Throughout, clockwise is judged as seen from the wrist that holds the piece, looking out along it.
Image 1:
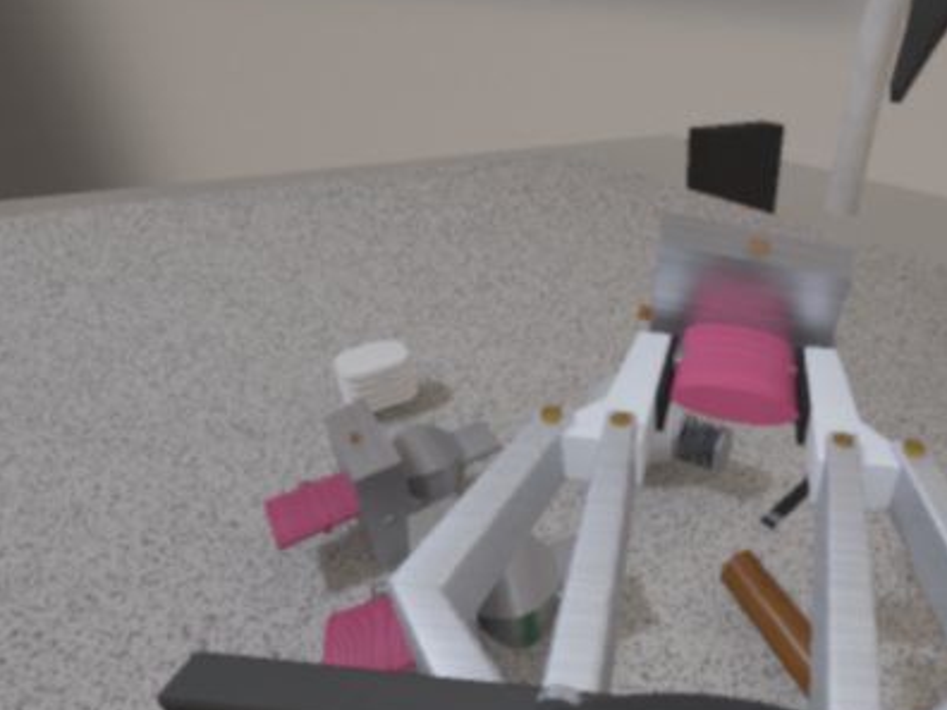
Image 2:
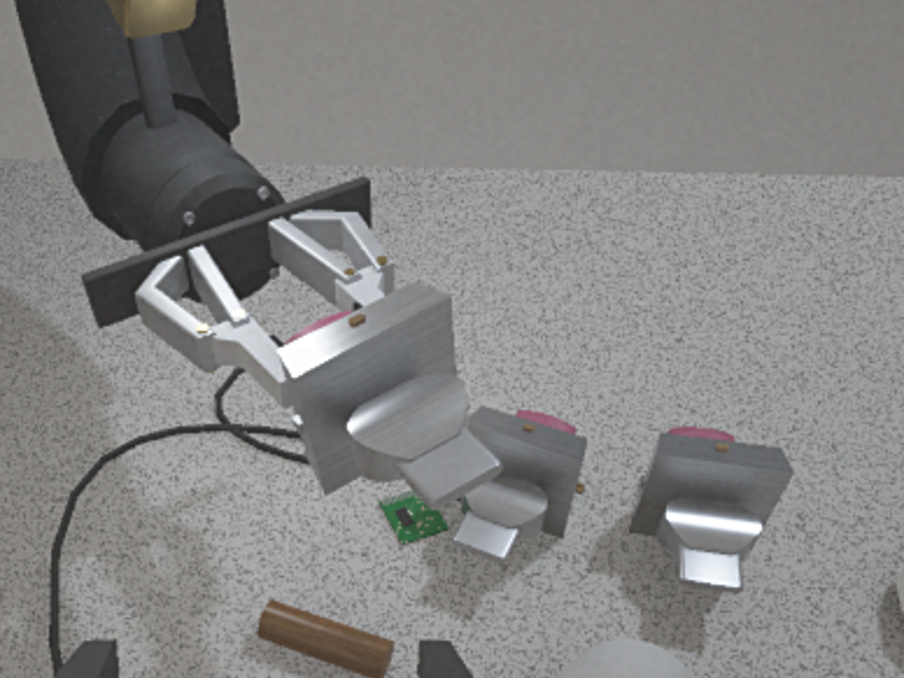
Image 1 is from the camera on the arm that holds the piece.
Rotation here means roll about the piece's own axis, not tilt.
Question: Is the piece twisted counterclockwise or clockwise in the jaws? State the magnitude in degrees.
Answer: 6° clockwise
